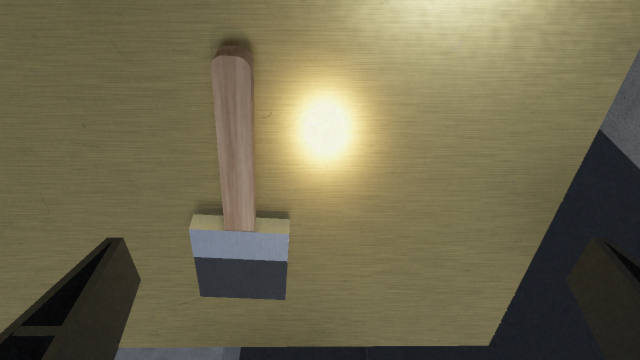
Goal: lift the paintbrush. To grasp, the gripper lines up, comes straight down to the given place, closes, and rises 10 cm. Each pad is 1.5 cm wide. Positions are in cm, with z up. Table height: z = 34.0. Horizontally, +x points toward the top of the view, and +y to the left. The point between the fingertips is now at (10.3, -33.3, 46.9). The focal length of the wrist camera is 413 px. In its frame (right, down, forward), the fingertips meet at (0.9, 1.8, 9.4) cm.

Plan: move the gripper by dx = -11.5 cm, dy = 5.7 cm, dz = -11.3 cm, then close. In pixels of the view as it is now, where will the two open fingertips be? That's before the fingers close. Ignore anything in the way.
(156, 239) and (322, 239)

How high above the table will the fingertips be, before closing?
1.6 cm

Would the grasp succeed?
No

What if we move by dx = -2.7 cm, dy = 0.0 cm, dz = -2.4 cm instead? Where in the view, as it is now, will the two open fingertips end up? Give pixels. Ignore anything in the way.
(183, 254) and (506, 254)

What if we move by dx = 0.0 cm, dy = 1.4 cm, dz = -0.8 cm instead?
(85, 232) and (503, 233)

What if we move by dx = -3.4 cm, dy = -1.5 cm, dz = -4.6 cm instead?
(243, 221) and (521, 221)
